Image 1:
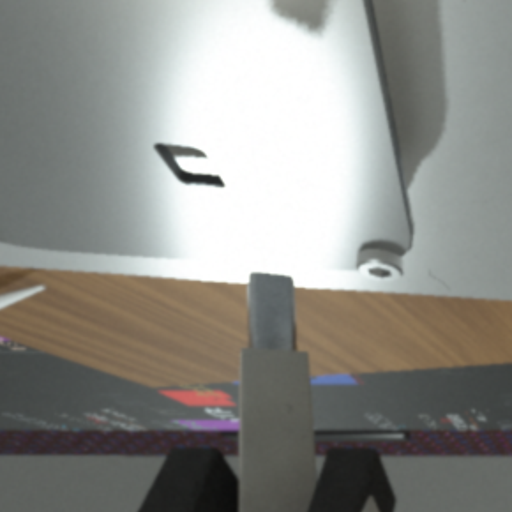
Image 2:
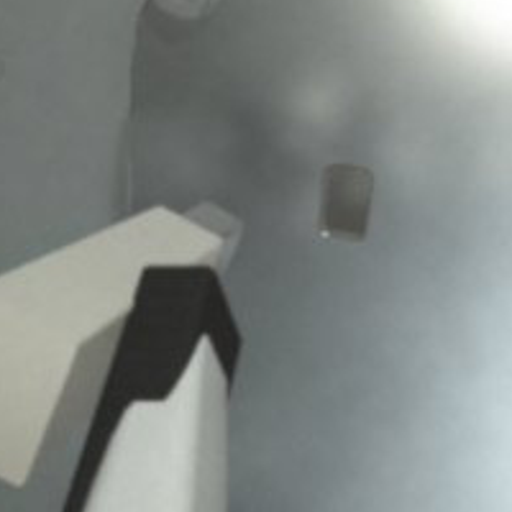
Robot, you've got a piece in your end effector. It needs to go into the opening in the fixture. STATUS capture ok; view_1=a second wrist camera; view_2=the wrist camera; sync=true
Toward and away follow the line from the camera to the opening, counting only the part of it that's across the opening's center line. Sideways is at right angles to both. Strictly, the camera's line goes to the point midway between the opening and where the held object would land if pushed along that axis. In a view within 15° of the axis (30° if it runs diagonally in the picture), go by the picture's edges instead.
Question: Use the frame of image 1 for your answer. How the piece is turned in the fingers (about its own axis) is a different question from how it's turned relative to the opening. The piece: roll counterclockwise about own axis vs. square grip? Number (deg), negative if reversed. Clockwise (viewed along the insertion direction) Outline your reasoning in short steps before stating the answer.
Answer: Across its tip, its midline runs from (247, 283) to (292, 288)
Square in the fingers, that would run from (249, 287) to (290, 284)
So it's rolled about 28° clockwise
So: -28
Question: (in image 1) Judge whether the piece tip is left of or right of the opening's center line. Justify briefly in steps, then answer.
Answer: Tip at (270, 285), opening at (191, 167)
Gap along the axis ≈ 14.6 mm
Pushed straight in, it lands at (279, 166)
Its miss has a component of 88.6 px right
Scale that way ≈ 10.09 px/mm
Offset = 88.6 / 10.09 = 8.8 mm
So: right
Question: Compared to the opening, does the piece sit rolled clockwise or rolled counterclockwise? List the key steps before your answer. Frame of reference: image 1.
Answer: Across its tip, its midline runs from (247, 283) to (292, 288)
Matched to the opening, that would run from (248, 286) to (291, 285)
So it's rolled about 19° clockwise
So: clockwise
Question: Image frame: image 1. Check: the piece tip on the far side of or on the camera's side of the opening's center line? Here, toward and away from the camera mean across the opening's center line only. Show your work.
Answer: Image 1: tip at (270, 285), opening at (191, 167)
Image 2: tip at (212, 243), opening at (345, 202)
Let g be the gap along the axis, d the offset away from image 1's camera, and s the offset to the right in image 1
s ≈ 8.8 mm
In image 1 it looks 10.1 mm out along the axis: 0.88 g + 0.48 d - 0.02 s = 10.1
In image 2 it looks 10.5 mm out along the axis: 0.31 g - 0.94 d + 0.11 s = 10.5
Solving: g = 14.6 mm, d = -5.3 mm
So: camera's side
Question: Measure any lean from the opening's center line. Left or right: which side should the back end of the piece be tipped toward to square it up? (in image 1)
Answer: Left
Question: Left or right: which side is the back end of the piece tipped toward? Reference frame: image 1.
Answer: Right
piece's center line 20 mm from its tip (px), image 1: (275, 461)
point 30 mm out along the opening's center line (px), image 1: (166, 419)
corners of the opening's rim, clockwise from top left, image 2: (326, 163), (372, 171), (364, 240), (319, 233)
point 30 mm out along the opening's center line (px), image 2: (279, 297)
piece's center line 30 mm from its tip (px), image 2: (34, 364)
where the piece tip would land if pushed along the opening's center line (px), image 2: (252, 203)
